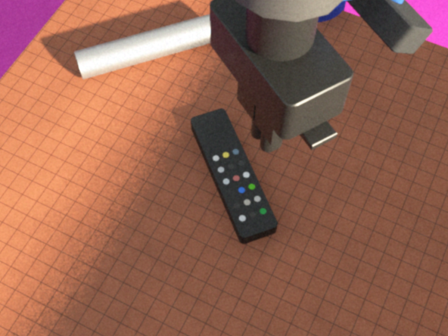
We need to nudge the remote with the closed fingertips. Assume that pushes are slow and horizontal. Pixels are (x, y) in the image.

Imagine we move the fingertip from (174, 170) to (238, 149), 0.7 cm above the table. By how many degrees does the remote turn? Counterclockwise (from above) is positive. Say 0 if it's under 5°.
-32

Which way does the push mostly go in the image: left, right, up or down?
right
